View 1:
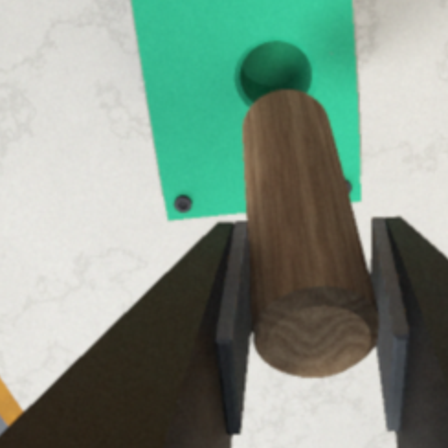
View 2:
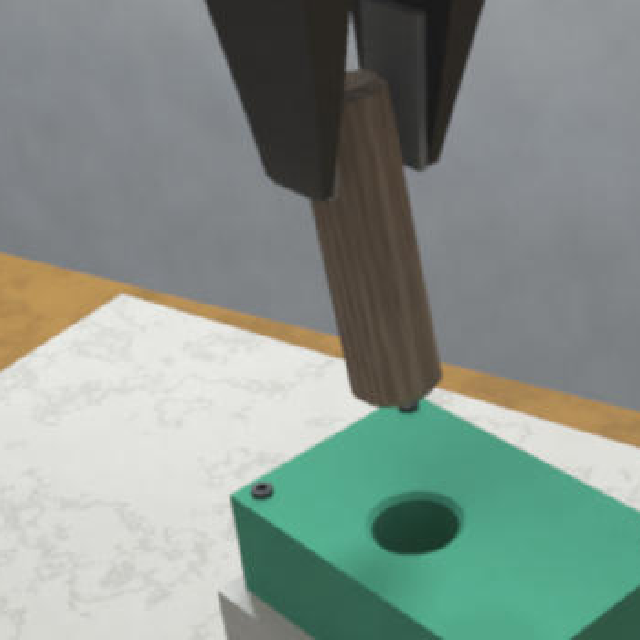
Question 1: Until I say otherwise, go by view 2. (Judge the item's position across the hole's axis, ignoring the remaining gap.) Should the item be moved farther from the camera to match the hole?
No

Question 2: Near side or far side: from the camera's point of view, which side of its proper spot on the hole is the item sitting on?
Far side

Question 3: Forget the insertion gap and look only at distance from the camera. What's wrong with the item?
Too far from the camera.

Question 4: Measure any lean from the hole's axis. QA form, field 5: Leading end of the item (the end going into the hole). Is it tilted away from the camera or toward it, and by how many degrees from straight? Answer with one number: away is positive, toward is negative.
-7°

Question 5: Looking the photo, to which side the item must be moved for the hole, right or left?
Right

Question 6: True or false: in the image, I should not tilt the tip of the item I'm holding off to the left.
False
